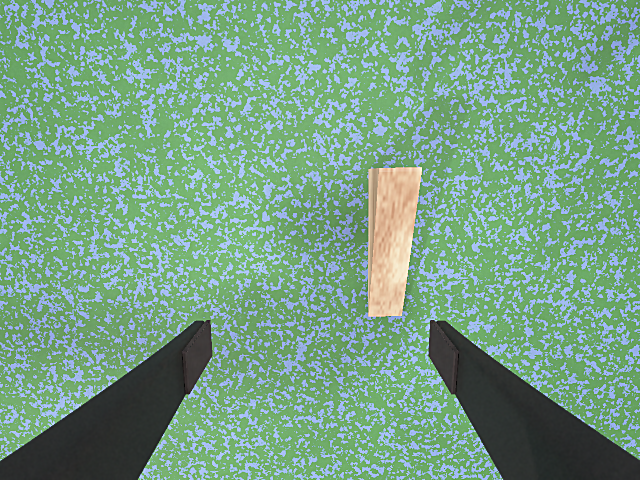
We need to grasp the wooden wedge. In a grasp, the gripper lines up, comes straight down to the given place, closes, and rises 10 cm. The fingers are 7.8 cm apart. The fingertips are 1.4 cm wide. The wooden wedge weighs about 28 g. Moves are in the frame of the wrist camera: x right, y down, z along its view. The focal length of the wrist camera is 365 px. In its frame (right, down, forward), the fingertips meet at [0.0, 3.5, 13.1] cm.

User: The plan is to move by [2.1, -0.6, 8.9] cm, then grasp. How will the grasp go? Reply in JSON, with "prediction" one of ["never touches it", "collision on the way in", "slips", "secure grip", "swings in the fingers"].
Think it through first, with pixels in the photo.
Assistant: Open fingertips: [290, 289] and [420, 289]
Their height above the table: 2.0 cm
Way in: clear.
Between the pads: nothing. They close 0.4 cm short of it.
Answer: {"prediction": "never touches it"}

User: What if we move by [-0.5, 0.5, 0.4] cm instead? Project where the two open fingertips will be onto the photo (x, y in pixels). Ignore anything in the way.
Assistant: [202, 347] and [412, 347]

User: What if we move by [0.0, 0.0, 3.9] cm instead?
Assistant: [236, 315] and [404, 315]

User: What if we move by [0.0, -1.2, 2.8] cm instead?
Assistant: [230, 293] and [408, 293]

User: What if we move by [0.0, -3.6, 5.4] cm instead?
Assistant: [243, 238] and [397, 238]

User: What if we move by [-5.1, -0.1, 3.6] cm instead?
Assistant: [123, 314] and [293, 314]
